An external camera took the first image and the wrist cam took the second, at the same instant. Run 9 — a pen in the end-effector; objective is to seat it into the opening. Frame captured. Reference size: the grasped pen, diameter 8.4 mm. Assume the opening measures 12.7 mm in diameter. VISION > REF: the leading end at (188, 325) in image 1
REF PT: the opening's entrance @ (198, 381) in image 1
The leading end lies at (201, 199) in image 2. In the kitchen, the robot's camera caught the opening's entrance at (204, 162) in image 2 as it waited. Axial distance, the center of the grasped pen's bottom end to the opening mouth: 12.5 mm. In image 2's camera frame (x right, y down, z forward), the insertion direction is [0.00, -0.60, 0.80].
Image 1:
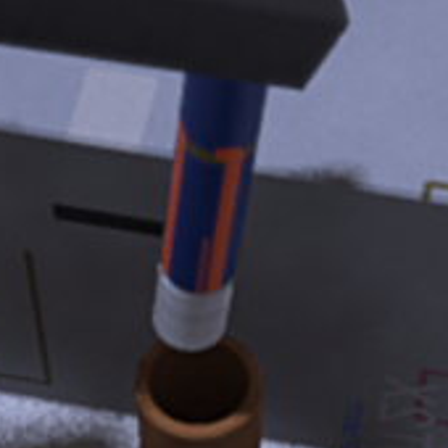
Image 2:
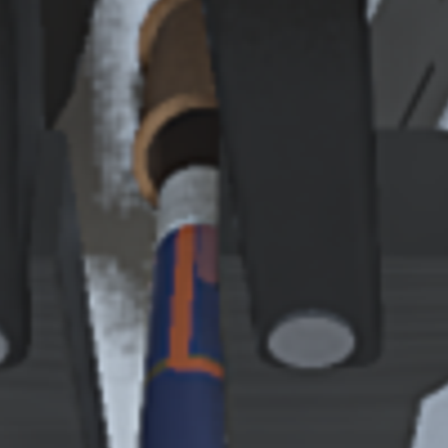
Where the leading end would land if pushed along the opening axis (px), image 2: (205, 153)
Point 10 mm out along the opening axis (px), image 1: (197, 336)

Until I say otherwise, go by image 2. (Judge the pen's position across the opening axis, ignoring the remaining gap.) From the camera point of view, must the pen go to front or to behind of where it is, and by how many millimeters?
To behind, 0.9 mm
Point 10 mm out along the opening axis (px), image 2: (200, 198)
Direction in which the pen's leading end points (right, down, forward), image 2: [-0.01, -0.68, 0.73]

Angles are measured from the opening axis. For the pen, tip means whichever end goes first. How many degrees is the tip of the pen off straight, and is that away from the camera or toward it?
7°, toward the camera

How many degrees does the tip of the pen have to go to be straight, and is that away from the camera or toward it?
7°, away from the camera
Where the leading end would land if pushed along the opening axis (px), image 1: (190, 382)

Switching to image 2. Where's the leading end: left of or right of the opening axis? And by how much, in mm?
Right, 0.1 mm

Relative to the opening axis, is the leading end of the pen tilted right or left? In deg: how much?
Left, 1°
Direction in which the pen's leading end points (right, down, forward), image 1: [-0.10, 0.50, 0.86]
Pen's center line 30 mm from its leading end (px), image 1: (214, 156)

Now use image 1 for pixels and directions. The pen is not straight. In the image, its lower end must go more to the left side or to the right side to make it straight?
right

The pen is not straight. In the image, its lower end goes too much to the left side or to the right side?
left
